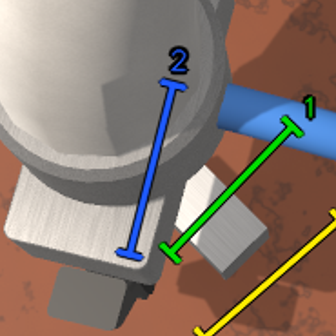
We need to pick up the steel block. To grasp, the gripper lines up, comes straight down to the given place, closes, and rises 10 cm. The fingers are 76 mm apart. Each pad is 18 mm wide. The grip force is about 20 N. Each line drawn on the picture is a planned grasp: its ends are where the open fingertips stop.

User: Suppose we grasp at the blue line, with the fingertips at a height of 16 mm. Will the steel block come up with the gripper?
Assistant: No
